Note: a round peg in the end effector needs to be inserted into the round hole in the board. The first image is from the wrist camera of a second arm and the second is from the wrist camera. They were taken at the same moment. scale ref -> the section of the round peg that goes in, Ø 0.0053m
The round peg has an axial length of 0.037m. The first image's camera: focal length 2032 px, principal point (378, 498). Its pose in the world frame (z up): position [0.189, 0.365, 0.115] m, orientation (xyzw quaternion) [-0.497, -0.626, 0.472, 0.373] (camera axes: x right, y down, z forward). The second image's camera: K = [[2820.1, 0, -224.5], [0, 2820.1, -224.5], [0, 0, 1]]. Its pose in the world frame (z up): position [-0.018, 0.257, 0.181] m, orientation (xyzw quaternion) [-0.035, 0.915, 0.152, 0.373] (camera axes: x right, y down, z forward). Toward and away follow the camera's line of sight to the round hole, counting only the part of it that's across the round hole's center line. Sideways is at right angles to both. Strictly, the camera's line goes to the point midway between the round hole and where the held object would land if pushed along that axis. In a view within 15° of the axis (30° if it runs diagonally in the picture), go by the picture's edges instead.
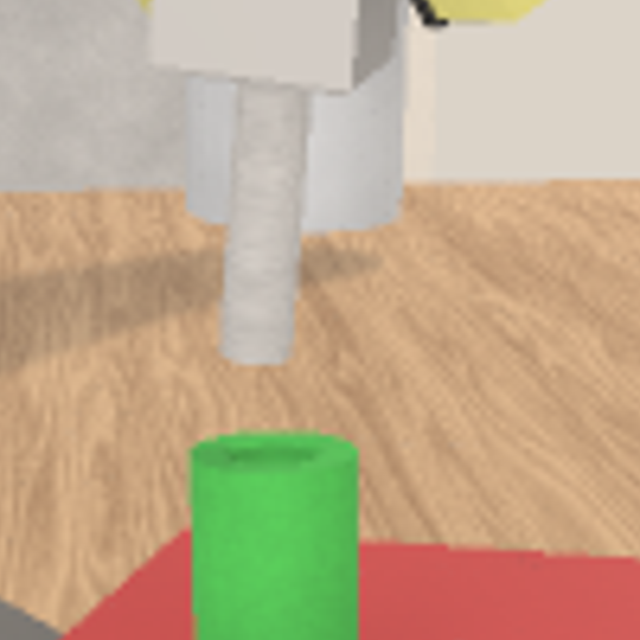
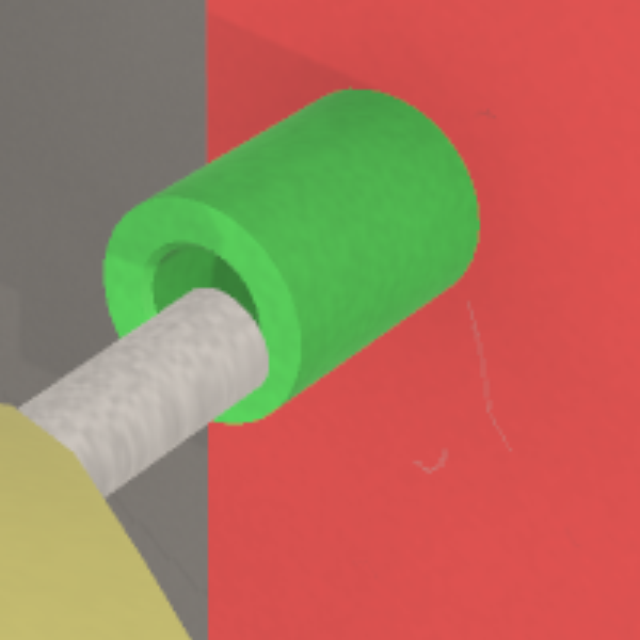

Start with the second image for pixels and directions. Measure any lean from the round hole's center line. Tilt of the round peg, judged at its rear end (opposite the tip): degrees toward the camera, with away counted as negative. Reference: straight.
-8°

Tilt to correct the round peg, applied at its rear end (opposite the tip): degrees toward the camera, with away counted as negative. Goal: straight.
8°

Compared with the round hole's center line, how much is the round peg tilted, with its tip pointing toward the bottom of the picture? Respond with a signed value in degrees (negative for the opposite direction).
-1

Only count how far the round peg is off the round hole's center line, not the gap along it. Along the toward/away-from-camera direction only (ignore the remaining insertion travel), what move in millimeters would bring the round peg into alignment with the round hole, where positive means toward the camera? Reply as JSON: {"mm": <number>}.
{"mm": -6.0}
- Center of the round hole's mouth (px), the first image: (273, 451)
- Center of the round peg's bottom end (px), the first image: (255, 353)
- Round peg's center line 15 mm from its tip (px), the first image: (269, 149)
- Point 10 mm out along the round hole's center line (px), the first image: (271, 311)
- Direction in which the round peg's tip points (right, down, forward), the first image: [-0.09, 0.92, 0.38]
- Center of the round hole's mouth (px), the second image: (199, 310)
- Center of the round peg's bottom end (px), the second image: (224, 339)
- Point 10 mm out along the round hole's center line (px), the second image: (74, 391)
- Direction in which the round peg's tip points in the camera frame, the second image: [0.74, -0.34, 0.57]
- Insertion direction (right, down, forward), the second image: [0.69, -0.25, 0.68]
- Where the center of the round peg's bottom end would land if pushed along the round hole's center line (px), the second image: (294, 292)
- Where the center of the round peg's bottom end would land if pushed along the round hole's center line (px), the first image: (256, 430)

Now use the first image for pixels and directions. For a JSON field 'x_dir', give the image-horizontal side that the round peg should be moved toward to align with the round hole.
right

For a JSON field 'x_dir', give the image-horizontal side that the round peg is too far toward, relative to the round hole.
left
